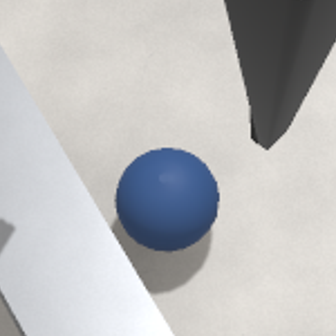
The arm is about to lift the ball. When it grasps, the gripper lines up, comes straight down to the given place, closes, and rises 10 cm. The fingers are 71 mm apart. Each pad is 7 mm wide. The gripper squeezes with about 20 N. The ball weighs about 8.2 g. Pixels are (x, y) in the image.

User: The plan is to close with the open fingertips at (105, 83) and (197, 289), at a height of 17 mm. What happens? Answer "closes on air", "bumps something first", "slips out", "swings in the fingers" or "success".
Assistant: success
